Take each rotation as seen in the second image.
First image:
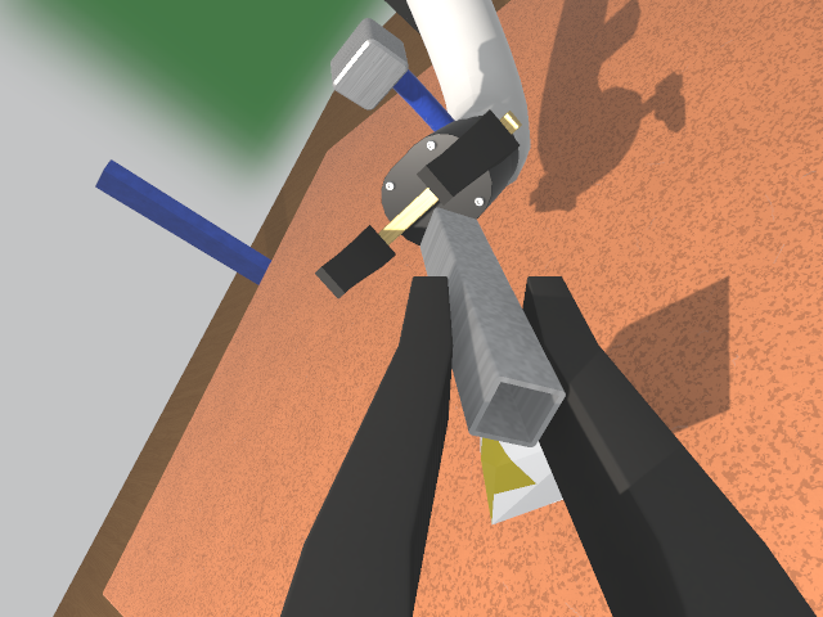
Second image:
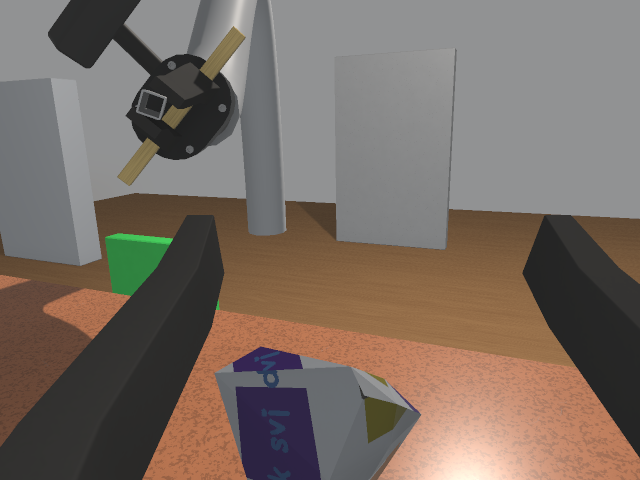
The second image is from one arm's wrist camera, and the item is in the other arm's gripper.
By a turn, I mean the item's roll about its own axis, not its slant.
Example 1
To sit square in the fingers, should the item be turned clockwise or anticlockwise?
clockwise
